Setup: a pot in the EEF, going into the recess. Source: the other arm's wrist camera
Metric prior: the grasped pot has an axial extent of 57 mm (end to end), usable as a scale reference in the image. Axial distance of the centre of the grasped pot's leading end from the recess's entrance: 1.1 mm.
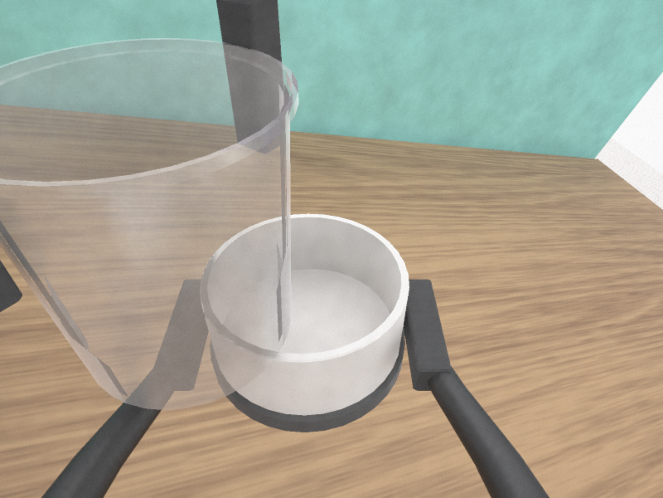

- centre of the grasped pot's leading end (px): (192, 318)
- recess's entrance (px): (305, 274)
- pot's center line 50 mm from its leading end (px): (137, 131)
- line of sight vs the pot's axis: 43°
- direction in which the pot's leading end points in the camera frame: [-0.01, 0.75, 0.66]
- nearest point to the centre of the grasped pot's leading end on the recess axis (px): (305, 271)
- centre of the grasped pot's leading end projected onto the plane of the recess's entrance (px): (193, 321)
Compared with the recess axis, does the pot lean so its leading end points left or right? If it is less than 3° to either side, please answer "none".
none
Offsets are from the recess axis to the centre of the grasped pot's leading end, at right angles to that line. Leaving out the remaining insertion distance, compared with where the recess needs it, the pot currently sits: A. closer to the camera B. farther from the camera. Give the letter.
A
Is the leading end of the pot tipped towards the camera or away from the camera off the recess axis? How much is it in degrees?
away, 1°
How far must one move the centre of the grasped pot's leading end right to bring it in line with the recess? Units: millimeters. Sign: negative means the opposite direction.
30.6
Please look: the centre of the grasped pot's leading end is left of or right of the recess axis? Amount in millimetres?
left, 30.6 mm
